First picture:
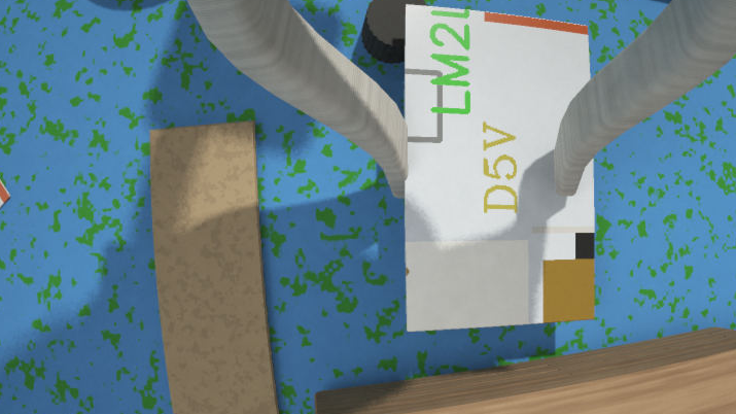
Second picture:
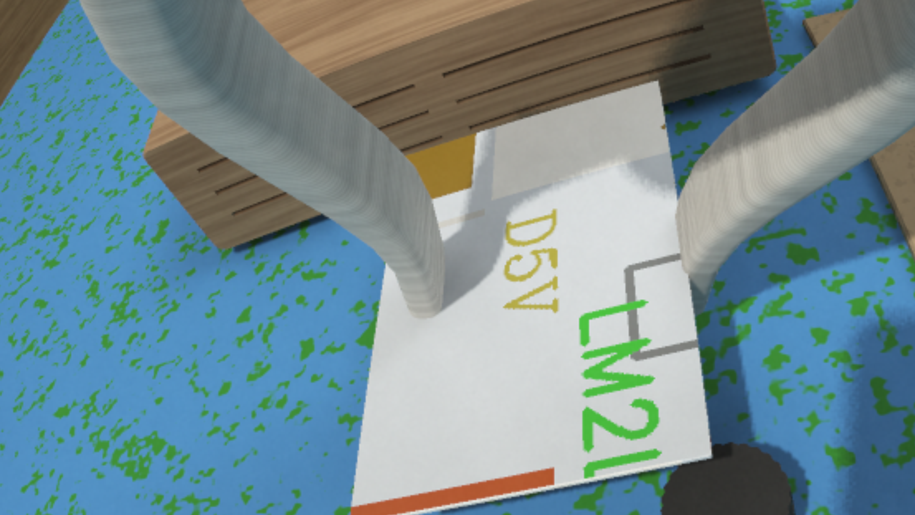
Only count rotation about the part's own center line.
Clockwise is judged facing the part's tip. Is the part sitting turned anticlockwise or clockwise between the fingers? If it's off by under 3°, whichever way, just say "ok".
Clockwise
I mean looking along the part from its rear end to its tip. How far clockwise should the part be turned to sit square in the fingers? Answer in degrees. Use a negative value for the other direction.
19
